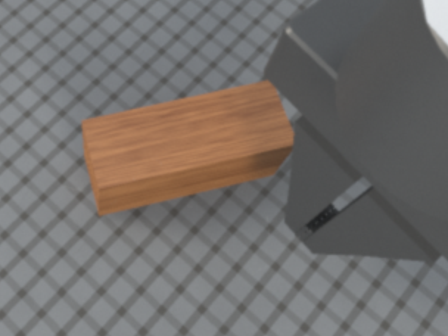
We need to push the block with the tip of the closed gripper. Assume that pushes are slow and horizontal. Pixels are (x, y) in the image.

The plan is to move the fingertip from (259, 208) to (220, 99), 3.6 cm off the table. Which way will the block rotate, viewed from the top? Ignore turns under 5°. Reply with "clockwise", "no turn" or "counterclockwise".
counterclockwise
